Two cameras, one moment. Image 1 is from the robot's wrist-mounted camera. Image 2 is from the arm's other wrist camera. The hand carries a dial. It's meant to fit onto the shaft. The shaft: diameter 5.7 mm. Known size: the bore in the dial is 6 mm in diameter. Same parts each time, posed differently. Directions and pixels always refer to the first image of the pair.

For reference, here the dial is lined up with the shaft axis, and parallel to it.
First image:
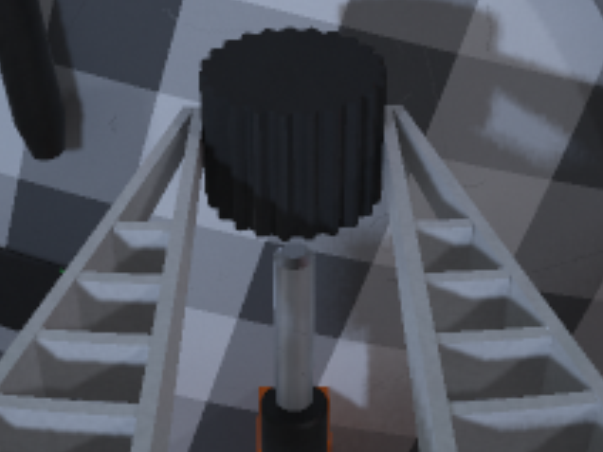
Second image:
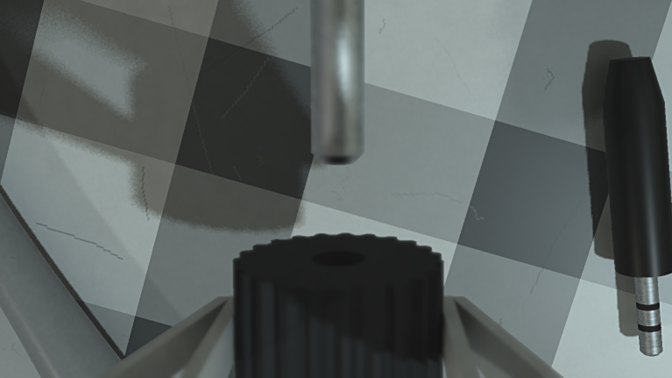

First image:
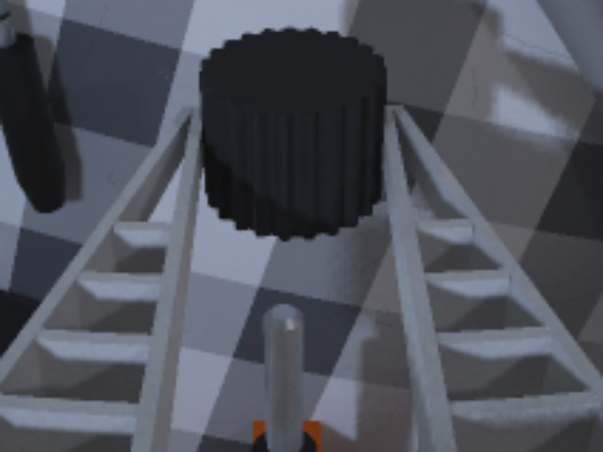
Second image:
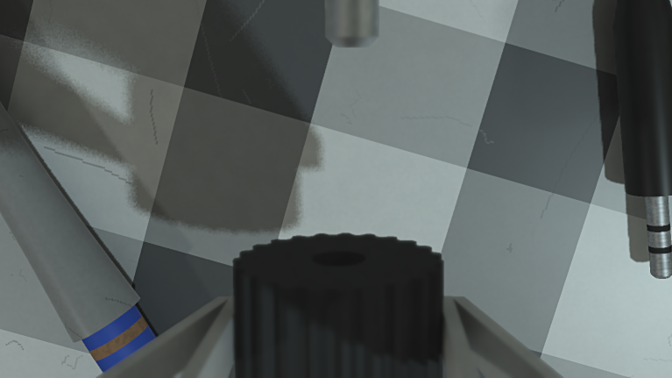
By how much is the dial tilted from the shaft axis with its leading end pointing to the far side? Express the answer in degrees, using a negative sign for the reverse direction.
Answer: 0
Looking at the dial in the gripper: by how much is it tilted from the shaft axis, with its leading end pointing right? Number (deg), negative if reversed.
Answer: 0

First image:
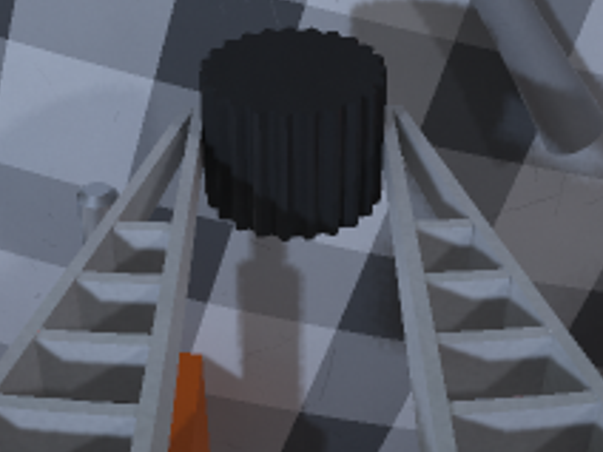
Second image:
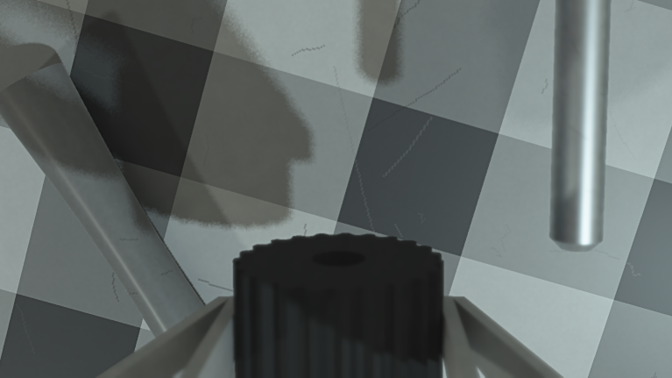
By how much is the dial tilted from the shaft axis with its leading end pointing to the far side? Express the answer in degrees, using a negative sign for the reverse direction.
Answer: 0
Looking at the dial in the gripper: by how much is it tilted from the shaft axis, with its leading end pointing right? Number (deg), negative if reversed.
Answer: 0

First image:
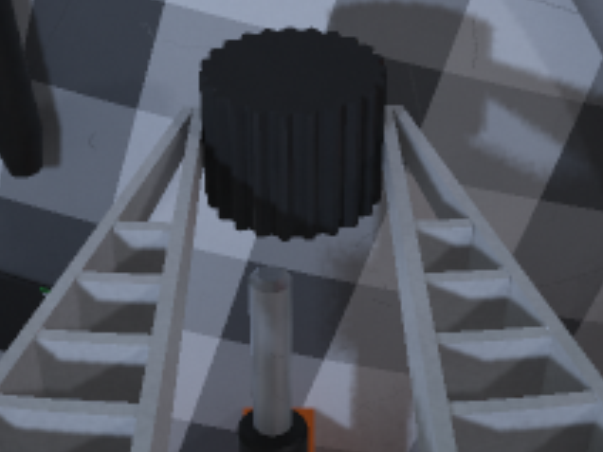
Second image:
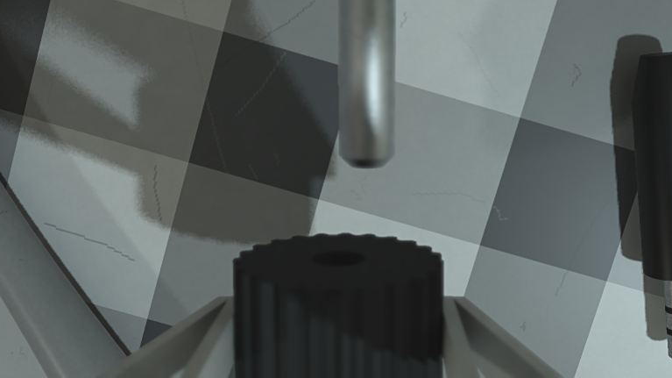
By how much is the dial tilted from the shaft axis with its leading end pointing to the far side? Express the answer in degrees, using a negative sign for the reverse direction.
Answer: 1
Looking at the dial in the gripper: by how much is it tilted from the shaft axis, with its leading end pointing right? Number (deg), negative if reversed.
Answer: 0

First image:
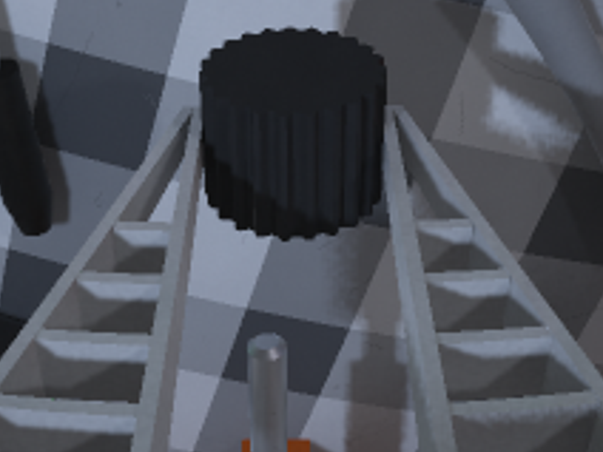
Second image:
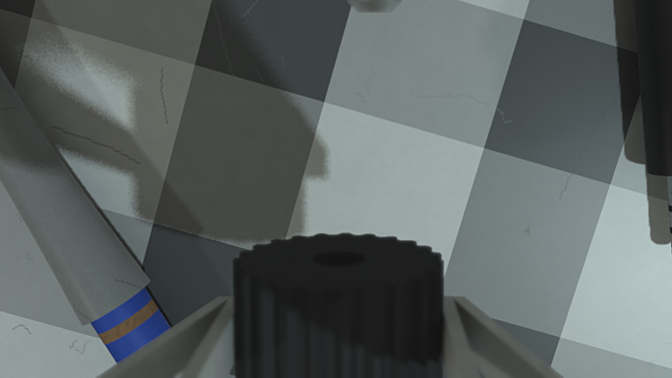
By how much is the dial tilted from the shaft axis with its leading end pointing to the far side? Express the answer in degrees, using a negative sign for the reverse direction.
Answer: 0
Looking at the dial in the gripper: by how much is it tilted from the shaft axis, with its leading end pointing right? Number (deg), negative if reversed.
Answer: 0
